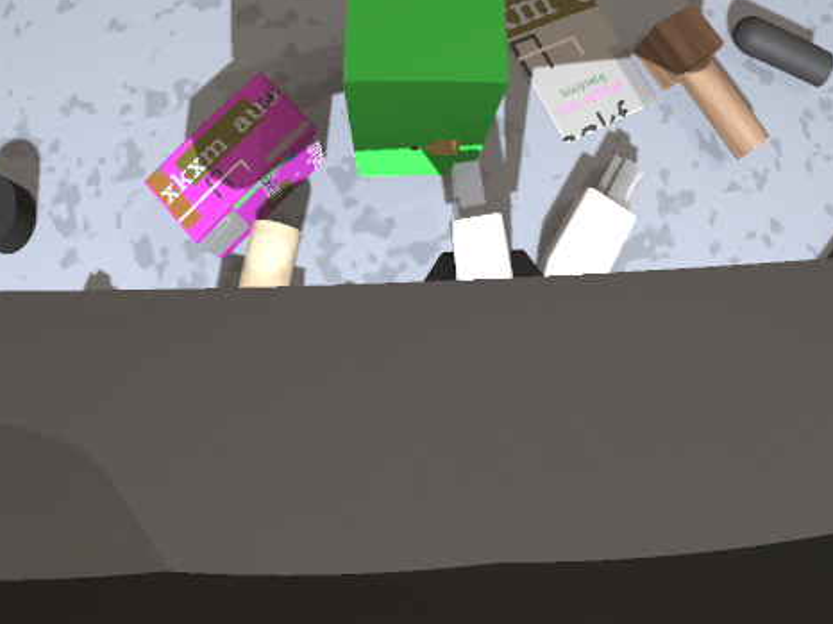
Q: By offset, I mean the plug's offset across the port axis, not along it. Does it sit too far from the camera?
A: Yes.
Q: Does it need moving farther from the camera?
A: No.
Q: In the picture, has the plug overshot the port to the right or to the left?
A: It has overshot to the right.
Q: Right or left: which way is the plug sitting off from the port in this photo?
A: right
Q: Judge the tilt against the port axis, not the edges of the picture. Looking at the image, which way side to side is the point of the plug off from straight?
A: Left
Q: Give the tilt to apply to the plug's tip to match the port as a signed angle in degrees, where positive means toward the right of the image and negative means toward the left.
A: +7°
